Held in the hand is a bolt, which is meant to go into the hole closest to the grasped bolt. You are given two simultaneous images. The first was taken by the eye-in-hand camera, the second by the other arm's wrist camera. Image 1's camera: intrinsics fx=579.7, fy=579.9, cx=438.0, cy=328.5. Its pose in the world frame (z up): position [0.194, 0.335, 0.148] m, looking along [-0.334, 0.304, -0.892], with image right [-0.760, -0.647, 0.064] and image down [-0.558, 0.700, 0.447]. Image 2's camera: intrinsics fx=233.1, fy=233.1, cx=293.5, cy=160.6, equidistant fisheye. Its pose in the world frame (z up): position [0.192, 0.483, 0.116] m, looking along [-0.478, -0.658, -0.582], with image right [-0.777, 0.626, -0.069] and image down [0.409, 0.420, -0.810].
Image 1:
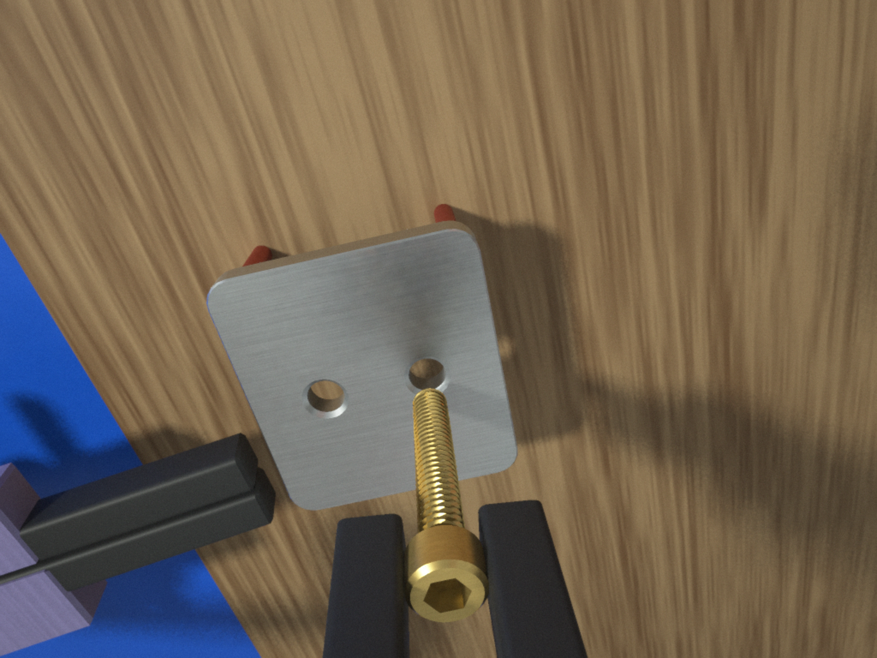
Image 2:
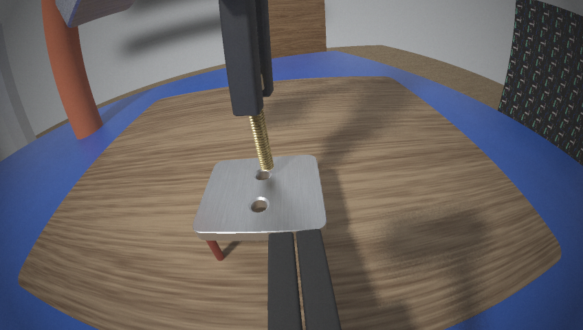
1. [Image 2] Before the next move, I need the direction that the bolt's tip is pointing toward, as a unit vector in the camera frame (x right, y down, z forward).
[0.11, 0.81, 0.58]
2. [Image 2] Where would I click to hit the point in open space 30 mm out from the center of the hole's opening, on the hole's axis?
[254, 128]
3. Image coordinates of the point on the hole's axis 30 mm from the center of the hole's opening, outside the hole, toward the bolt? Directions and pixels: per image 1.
[435, 460]
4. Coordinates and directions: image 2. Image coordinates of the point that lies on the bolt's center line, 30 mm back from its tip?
[257, 119]
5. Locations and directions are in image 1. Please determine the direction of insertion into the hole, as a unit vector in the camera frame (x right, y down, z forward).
[-0.06, -0.45, 0.89]
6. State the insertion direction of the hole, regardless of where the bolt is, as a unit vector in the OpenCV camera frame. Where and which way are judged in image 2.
[0.07, 0.81, 0.58]
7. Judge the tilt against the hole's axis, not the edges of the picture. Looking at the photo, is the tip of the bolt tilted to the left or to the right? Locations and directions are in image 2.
To the right.
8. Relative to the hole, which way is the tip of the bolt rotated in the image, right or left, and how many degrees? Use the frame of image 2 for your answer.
Right, 2.2 degrees
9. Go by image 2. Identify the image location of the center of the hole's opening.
[262, 174]
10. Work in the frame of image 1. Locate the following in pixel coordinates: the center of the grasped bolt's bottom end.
[429, 402]
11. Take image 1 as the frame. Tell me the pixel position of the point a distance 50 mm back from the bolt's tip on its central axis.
[445, 578]
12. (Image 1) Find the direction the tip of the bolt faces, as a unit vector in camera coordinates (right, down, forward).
[-0.06, -0.41, 0.91]
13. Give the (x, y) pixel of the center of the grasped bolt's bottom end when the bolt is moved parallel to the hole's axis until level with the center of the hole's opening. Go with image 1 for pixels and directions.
[428, 390]
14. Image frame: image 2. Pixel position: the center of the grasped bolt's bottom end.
[267, 167]
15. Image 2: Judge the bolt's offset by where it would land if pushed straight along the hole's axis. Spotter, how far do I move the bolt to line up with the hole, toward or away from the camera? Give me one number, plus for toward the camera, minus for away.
-1 mm
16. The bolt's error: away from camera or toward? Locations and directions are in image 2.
Toward the camera.
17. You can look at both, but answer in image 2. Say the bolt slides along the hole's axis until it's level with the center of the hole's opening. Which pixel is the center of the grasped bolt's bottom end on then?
[268, 174]
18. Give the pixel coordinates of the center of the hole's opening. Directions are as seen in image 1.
[427, 377]
